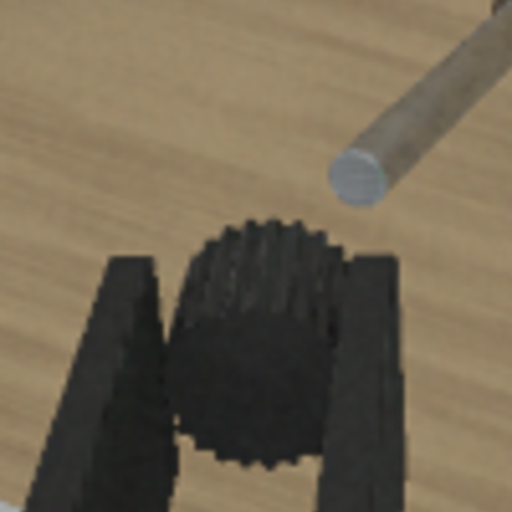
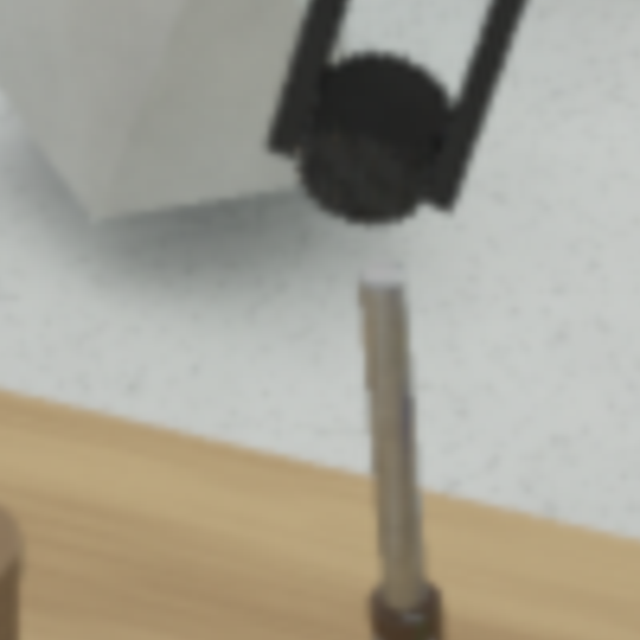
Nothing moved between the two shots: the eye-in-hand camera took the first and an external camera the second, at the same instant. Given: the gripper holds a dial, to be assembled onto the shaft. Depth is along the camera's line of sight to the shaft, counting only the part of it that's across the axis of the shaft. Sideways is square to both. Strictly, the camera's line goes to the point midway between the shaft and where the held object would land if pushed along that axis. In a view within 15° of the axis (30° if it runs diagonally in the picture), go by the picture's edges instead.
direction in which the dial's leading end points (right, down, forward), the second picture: [-0.28, 0.62, 0.73]
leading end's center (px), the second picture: (361, 178)
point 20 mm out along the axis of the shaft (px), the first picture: (273, 260)
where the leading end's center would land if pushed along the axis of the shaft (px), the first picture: (351, 220)
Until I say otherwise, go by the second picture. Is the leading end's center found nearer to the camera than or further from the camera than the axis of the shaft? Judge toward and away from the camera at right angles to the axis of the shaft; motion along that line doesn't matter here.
nearer
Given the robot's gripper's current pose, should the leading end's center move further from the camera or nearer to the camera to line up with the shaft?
further
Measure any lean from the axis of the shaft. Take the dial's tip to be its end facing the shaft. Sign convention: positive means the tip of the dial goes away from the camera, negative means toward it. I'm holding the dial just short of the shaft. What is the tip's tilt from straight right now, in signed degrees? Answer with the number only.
10
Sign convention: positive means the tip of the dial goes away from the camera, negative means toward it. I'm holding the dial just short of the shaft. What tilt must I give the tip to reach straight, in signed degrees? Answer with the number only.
-10
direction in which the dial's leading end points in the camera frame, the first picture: [-0.02, -0.57, 0.82]
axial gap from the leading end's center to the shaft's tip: 19 mm
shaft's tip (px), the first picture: (355, 180)
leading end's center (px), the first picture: (274, 298)
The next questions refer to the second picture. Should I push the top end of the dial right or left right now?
Left
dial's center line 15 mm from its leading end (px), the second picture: (387, 99)
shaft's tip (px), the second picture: (381, 272)
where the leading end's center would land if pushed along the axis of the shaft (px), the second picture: (369, 292)
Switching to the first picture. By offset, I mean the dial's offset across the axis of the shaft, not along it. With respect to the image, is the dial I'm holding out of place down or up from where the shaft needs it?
down
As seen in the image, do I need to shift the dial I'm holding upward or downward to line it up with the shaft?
upward
